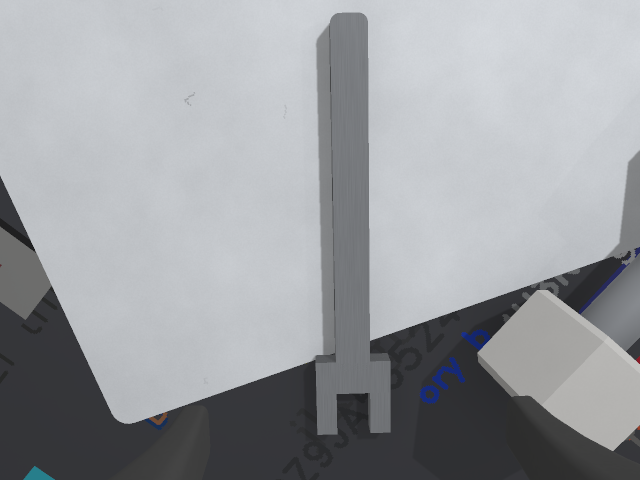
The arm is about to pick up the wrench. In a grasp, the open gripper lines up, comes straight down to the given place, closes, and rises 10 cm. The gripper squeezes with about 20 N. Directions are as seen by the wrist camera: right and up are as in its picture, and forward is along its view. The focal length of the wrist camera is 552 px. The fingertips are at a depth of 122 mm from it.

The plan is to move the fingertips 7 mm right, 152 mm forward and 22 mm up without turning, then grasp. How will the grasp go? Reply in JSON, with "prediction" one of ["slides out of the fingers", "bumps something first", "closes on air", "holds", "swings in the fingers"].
{"prediction": "holds"}
